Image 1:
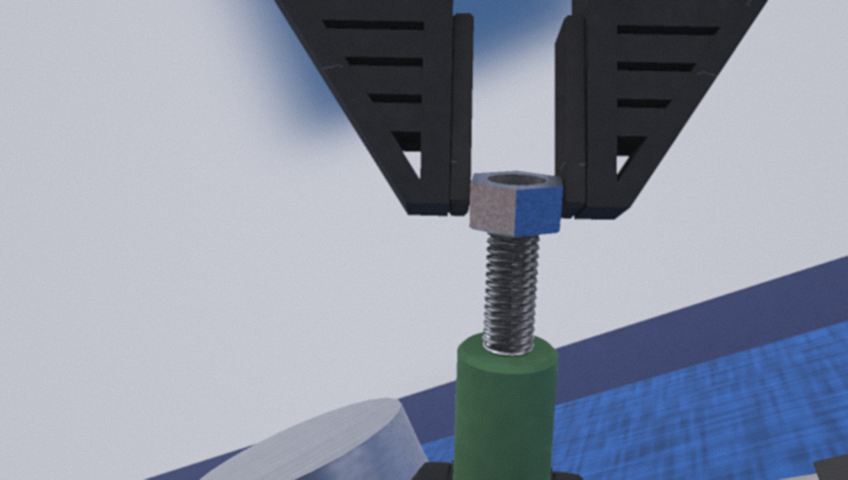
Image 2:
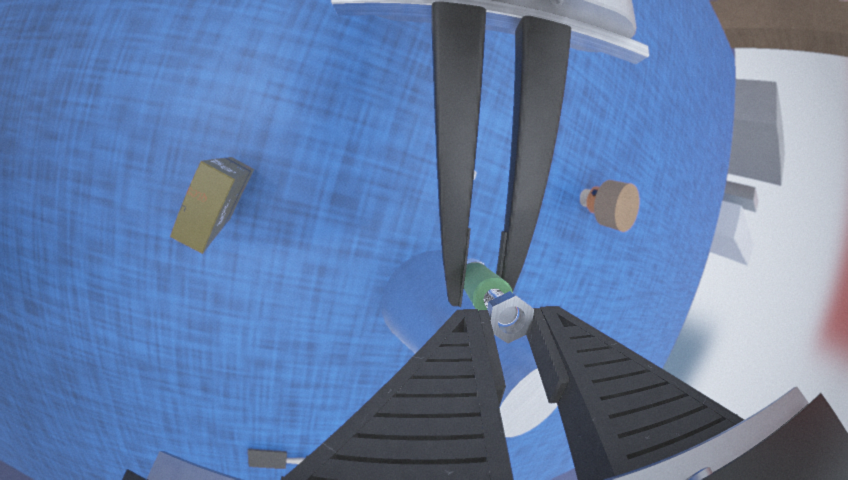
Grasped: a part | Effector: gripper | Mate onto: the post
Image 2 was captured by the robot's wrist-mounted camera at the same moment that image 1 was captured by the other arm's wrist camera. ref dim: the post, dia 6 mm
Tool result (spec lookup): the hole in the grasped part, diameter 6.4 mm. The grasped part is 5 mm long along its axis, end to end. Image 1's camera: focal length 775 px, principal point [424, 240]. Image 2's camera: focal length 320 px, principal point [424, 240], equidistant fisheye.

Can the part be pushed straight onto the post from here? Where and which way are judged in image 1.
Yes. It's lined up and straight, so slide it straight on.
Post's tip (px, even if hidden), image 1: [513, 226]
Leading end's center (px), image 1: [514, 225]
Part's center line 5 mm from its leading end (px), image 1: [516, 180]
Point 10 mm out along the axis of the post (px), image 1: [518, 135]
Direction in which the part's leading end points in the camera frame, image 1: [-0.02, 0.96, 0.27]
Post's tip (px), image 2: [506, 313]
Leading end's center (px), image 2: [506, 313]
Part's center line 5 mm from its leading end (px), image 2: [511, 320]
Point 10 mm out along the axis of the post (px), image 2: [518, 326]
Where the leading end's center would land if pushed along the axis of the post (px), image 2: [506, 313]
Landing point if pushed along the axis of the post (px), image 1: [514, 226]
